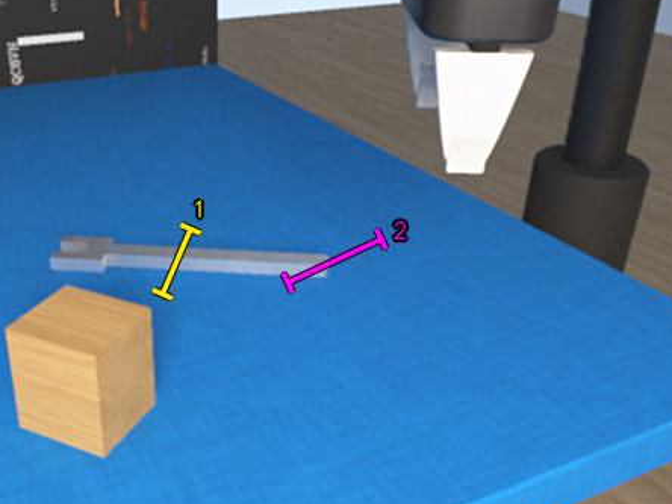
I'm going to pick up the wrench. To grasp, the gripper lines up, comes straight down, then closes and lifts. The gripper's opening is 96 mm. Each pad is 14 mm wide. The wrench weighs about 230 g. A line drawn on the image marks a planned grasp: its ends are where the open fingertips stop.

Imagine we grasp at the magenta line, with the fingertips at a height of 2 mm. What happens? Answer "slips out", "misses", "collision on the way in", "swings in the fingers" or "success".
slips out
